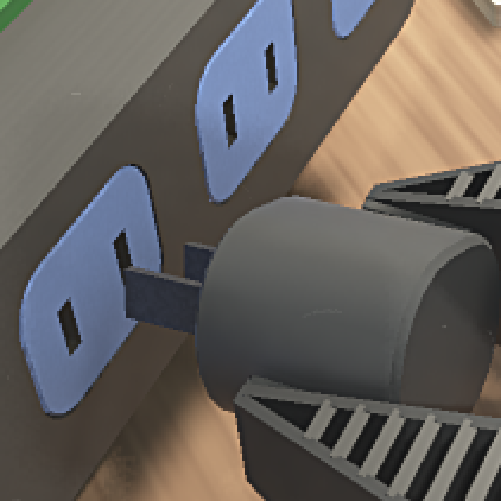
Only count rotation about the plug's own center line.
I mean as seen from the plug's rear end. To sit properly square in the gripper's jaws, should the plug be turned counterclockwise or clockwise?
counterclockwise

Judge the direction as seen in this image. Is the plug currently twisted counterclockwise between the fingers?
no

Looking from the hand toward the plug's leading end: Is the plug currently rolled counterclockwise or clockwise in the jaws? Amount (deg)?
25 degrees clockwise
